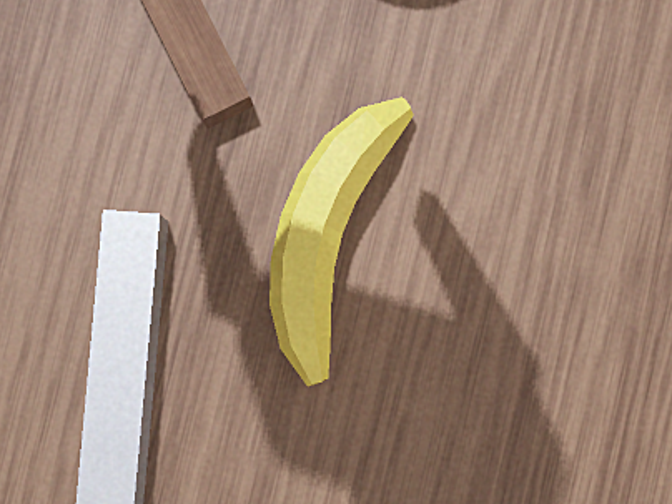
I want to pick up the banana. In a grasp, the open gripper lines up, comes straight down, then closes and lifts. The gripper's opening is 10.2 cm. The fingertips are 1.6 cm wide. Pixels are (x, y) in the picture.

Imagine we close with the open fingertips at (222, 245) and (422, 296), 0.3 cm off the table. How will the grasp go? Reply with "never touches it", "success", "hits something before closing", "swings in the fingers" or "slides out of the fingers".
success
